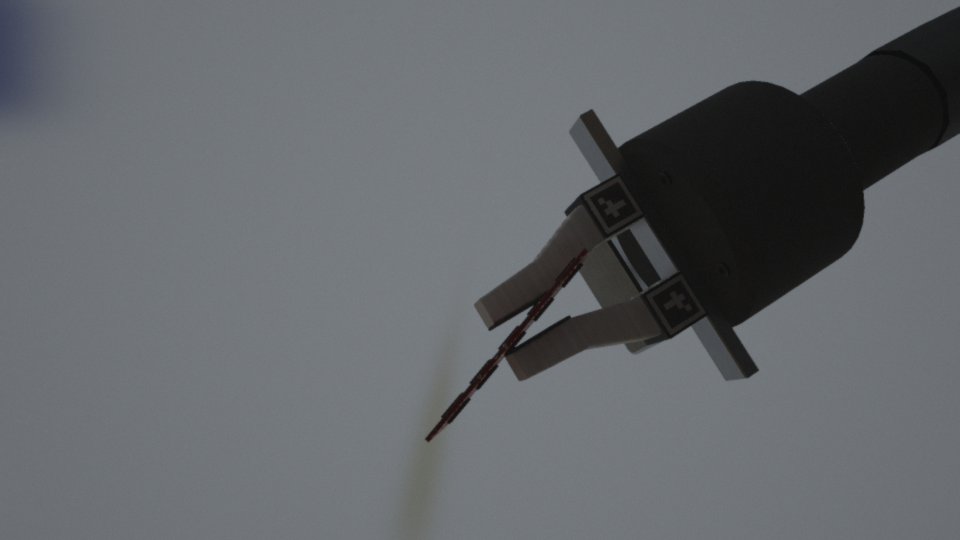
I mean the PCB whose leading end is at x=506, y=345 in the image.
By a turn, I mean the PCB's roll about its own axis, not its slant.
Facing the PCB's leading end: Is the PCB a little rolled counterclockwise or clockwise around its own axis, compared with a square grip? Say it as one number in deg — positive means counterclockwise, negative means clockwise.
19.0

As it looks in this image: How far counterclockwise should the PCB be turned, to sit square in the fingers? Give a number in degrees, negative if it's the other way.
-19.0

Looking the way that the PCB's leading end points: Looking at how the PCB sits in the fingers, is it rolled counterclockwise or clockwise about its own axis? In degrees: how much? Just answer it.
clockwise, 19.0°

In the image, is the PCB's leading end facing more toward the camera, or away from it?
toward

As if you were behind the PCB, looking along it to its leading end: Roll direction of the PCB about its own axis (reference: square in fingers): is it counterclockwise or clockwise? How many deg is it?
clockwise, 19.0°
